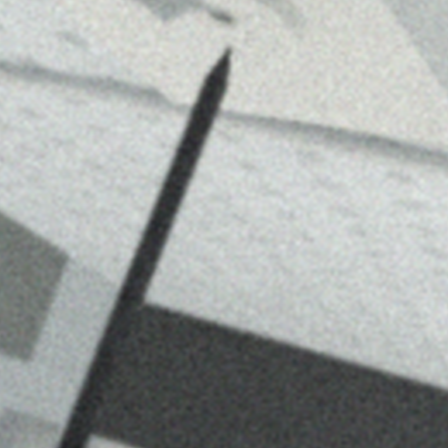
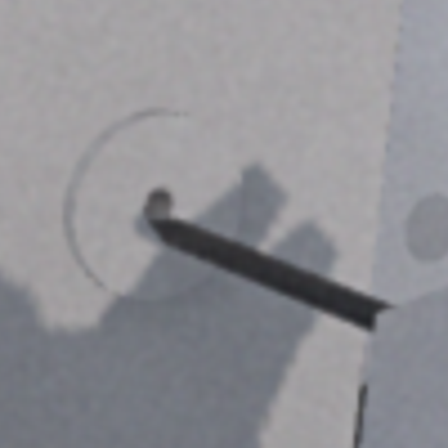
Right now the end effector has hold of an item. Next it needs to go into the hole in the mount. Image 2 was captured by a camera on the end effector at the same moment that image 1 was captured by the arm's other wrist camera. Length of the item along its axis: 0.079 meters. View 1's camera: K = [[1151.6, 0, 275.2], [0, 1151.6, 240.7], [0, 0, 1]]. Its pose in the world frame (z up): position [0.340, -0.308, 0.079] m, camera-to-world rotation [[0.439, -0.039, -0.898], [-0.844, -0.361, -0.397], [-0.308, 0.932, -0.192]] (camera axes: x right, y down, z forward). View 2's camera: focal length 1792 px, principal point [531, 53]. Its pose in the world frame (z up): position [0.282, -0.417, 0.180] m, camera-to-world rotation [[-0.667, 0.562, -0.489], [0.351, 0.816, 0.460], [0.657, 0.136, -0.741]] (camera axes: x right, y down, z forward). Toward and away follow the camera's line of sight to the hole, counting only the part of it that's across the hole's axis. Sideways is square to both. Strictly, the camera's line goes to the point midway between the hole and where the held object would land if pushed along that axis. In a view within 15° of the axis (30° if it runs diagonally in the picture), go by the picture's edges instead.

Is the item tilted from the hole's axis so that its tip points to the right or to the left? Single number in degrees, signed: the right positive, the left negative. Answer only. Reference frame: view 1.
2
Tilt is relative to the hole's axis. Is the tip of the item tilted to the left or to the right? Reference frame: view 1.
The tip is tilted to the right.
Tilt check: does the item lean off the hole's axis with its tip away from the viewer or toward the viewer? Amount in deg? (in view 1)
0 degrees
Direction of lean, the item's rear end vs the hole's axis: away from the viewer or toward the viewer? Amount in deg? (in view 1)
0 degrees
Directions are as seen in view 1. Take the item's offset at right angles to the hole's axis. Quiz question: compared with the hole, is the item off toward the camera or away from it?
Toward it
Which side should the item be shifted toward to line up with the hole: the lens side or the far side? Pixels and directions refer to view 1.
the far side
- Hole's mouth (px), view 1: [219, 20]
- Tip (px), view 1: [230, 46]
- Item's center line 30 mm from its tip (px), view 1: [119, 325]
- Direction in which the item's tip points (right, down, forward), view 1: [0.35, -0.92, 0.19]
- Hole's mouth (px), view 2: [161, 207]
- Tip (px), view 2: [149, 222]
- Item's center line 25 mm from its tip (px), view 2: [315, 291]
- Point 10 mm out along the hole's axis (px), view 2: [218, 230]
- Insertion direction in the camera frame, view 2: [-0.66, -0.14, 0.74]
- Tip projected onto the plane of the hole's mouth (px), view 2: [133, 215]
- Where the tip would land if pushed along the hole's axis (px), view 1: [239, 19]
